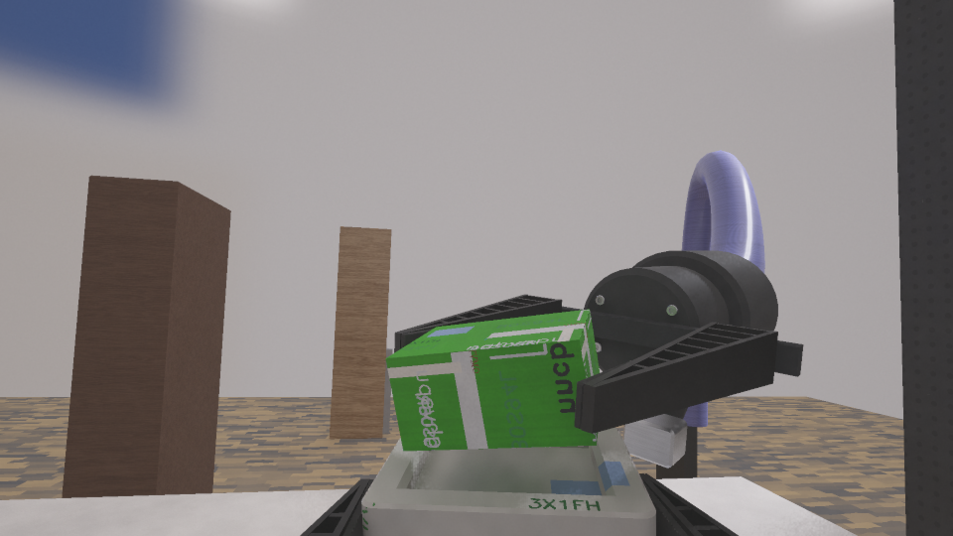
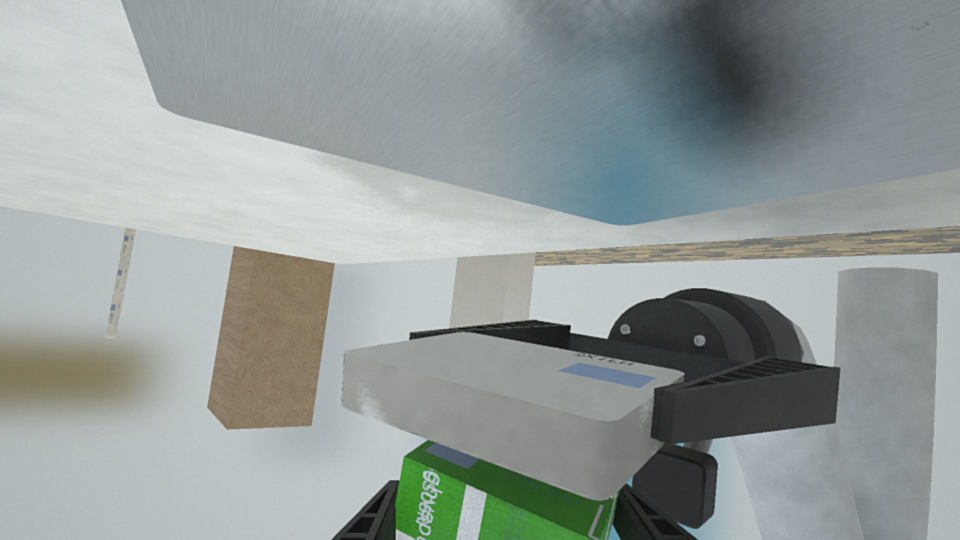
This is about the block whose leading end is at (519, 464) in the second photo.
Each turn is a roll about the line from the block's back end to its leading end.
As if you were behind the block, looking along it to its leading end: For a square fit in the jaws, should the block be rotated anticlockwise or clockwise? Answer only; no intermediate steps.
clockwise
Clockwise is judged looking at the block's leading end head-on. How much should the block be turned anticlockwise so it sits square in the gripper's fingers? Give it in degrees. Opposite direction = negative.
25
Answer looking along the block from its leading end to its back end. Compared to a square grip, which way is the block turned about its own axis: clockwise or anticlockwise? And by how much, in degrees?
25° clockwise
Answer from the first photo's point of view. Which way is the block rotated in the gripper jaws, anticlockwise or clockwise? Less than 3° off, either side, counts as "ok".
anticlockwise
